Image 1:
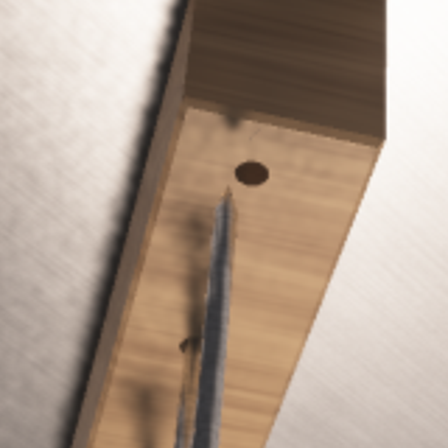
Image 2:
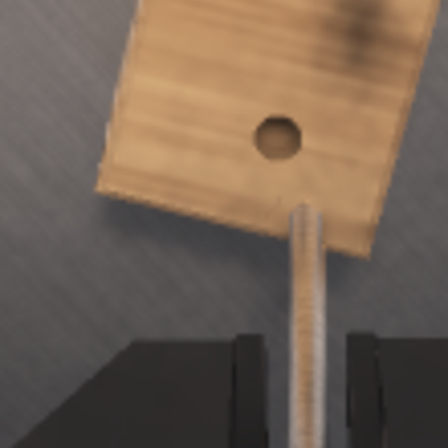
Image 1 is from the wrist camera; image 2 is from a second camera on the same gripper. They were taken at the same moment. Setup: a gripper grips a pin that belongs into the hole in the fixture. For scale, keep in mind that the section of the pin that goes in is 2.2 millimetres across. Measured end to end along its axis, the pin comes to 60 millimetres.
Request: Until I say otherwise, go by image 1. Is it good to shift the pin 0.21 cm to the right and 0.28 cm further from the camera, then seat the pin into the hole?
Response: No. Tilt the pin's tail end 2.5° nearer to the camera, pivoting on its tip. Then make that move, and push it straight in.
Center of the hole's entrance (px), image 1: [251, 173]
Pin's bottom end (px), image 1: [228, 187]
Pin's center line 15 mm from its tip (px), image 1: [217, 310]
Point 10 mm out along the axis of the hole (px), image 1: [245, 247]
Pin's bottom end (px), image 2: [305, 204]
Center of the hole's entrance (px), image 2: [278, 138]
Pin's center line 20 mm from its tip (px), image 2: [306, 309]
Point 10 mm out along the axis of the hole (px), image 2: [277, 189]
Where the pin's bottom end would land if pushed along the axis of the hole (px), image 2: [304, 178]
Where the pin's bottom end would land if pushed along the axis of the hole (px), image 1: [231, 151]

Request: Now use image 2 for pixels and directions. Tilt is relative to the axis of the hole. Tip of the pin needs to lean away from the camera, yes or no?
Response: No

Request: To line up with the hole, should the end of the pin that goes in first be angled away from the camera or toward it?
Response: toward
